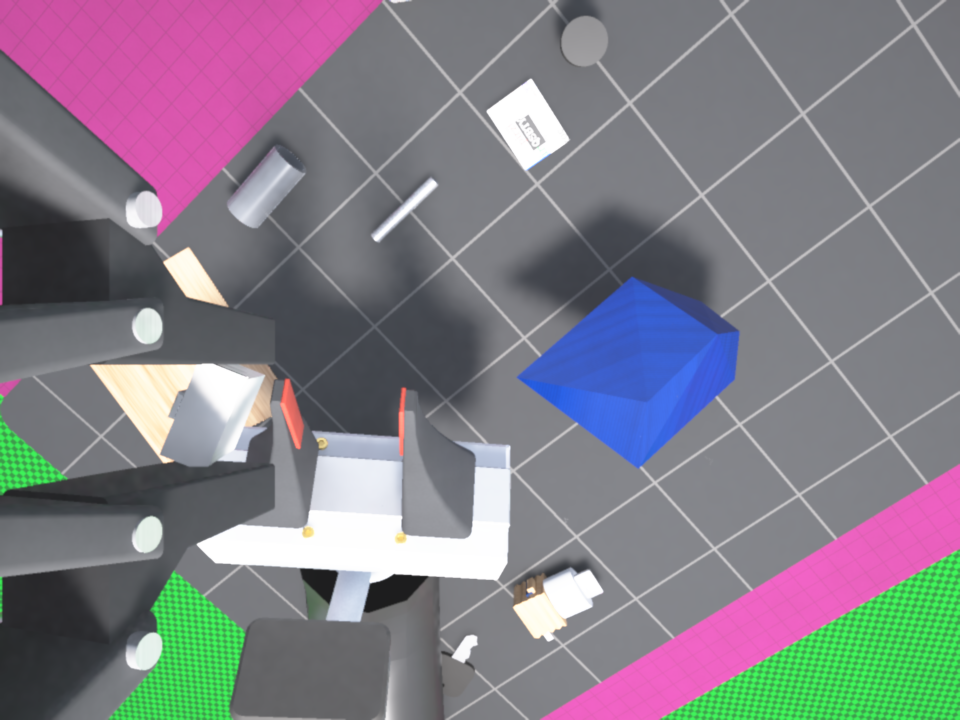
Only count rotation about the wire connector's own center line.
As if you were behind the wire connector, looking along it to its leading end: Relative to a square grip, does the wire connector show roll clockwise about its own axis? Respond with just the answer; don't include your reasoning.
Yes
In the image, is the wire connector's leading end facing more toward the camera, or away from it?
Away
